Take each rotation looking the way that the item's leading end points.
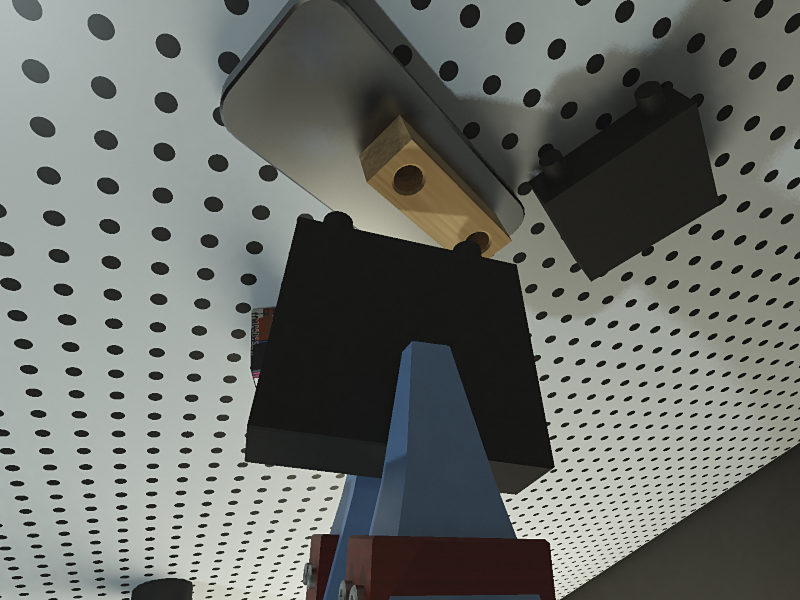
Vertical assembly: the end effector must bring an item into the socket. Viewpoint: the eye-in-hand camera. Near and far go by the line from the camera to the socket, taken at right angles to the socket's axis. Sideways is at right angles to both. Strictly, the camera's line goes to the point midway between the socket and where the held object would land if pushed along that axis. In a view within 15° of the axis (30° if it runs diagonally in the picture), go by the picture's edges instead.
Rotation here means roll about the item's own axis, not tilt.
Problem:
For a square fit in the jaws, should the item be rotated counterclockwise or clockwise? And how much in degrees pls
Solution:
Clockwise, 2.1 deg
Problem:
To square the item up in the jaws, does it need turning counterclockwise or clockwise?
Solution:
Clockwise
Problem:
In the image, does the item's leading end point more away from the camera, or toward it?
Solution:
Away
